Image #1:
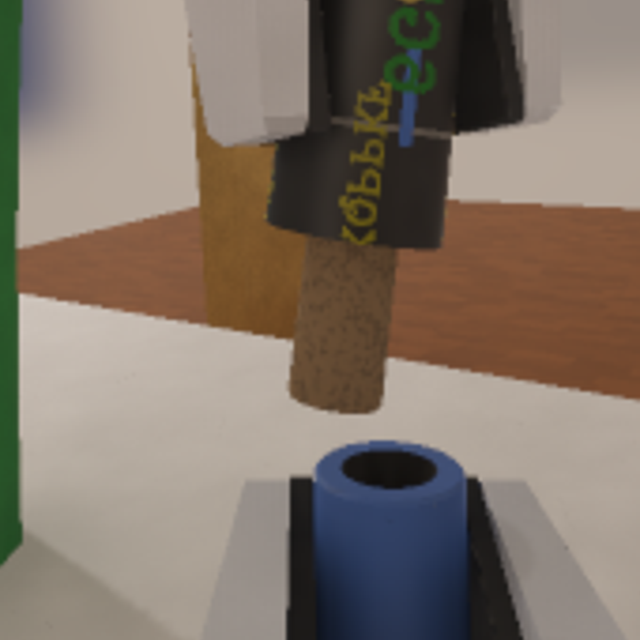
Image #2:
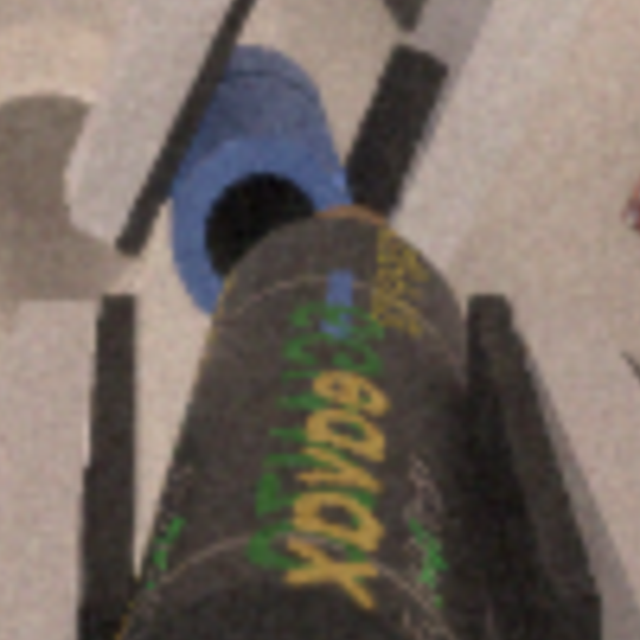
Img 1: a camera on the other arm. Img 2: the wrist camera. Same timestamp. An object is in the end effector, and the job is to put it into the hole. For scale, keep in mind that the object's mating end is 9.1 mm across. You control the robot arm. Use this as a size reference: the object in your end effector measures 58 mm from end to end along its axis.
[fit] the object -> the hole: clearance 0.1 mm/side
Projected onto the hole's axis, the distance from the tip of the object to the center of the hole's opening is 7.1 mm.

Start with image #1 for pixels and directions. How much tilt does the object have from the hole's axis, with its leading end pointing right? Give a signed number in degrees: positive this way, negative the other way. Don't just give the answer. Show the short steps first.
Leading end at (334, 400)
30 mm back along its center line: (370, 81)
If it were straight, that would be at (332, 78)
The difference has a component of 37.2 px right
At about 9.82 px/mm, that's 37.2 / 9.82 = 3.8 mm
Its back end leans asin(3.8 / 30) = 7° that way, so its leading end points left
Answer: -7

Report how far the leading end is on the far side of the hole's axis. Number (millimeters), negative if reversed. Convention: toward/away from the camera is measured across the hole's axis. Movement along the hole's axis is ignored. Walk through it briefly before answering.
Image #1: leading end at (334, 400), hole at (389, 468)
Image #2: leading end at (351, 269), hole at (263, 236)
Let g be the gap along the axis, d the offset away from image #1's camera, and s the offset to the right in image #1
s ≈ -5.2 mm
In image #1 it looks 5.4 mm out along the axis: 0.94 g + 0.35 d + 0.01 s = 5.4
In image #2 it looks 6.2 mm across the axis (right is positive): -0.63 d - 0.78 s = 6.2
Solving: g = 7.1 mm, d = -3.4 mm
Answer: -3.4

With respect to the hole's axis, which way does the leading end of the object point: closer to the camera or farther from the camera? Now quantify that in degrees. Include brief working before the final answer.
If it were straight, the object would be seen about 72° from end-on
It's seen about 77° from end-on
Its back end leans 77 - 72 = 5° farther from the camera, so its leading end points closer to the camera
Answer: 5 deg closer

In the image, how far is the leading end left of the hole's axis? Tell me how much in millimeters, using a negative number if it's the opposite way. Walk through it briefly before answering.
Leading end at (334, 400), hole at (389, 468)
Gap along the axis ≈ 7.1 mm
Pushed straight in, it lands at (335, 481)
Its miss has a component of 54.5 px left
Scale that way ≈ 10.45 px/mm
Offset = 54.5 / 10.45 = 5.2 mm
Answer: 5.2
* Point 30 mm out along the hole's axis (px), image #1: (384, 148)
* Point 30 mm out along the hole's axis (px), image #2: (289, 422)
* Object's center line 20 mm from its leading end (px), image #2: (336, 394)
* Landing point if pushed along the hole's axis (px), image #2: (341, 233)
